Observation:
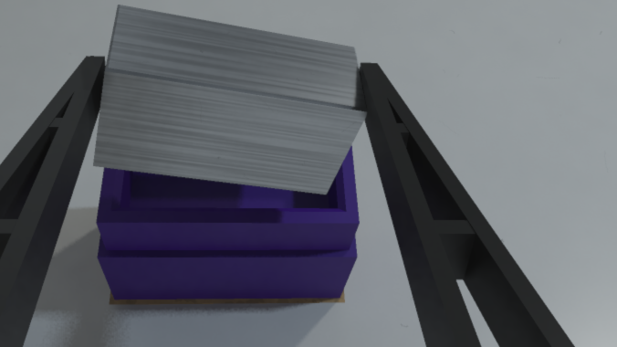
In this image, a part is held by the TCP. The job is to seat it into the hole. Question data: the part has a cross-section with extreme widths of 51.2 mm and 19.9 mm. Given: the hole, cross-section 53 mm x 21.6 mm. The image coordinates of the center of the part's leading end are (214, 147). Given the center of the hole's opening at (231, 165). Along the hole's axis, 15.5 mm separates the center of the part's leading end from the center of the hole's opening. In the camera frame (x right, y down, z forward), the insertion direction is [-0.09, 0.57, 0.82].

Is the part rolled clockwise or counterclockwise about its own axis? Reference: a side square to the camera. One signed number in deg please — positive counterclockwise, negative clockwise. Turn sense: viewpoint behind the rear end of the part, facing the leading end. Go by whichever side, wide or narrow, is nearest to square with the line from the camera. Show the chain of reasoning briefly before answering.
Across its leading end, its midline runs from (101, 132) to (319, 161)
Square to the camera, that would run from (107, 115) to (319, 178)
So it's rolled about 12° counterclockwise
Answer: +12
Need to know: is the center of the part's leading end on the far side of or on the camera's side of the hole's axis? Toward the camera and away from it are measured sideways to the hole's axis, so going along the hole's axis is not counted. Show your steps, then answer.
Leading end at (214, 147), hole at (231, 165)
Gap along the axis ≈ 15.5 mm
Pushed straight in, it lands at (215, 179)
Its miss has a component of 13.9 px towards the camera
Scale that way ≈ 3.55 px/mm
Offset = 13.9 / 3.55 = 3.9 mm
Answer: camera's side
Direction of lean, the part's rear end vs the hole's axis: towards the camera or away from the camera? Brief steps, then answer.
If it were straight, the part would be seen about 31° from end-on
It's seen about 42° from end-on
Its rear end leans 42 - 31 = 11° away from the camera, so its leading end points towards the camera
Answer: away
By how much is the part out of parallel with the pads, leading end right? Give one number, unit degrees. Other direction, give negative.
-12
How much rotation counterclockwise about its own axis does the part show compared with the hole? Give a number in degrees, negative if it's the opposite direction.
0
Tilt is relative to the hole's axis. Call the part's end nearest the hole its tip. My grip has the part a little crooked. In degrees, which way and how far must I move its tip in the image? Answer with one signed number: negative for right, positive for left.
-12°
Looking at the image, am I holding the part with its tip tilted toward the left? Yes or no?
Yes
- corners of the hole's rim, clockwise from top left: (128, 127), (332, 130), (338, 205), (118, 204)
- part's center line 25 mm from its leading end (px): (239, 68)
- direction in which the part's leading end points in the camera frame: [-0.28, 0.70, 0.66]
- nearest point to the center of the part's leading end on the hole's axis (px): (231, 133)
